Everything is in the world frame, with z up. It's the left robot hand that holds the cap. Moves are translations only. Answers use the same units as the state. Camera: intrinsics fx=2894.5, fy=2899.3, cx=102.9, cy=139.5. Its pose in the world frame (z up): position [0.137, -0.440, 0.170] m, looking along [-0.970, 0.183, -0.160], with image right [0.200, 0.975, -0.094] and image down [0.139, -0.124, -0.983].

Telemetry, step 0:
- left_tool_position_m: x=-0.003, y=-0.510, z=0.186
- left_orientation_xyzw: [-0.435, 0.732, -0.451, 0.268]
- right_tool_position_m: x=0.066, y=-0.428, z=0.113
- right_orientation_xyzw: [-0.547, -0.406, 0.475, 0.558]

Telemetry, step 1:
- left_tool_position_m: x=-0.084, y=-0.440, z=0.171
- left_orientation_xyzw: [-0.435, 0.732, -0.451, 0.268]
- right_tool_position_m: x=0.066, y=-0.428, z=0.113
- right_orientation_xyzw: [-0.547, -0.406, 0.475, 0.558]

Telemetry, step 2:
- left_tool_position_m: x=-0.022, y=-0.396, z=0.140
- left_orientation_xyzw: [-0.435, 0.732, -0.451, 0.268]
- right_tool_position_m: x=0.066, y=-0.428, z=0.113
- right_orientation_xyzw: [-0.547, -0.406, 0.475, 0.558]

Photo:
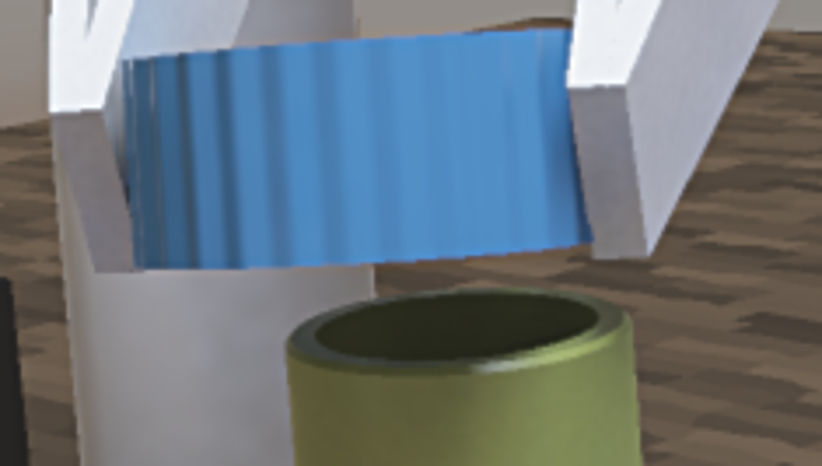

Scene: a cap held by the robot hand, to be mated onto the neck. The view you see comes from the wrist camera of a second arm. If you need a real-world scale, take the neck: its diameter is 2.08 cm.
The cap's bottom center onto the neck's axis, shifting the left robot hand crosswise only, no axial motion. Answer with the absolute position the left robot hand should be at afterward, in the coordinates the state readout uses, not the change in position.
x=-0.023, y=-0.390, z=0.140
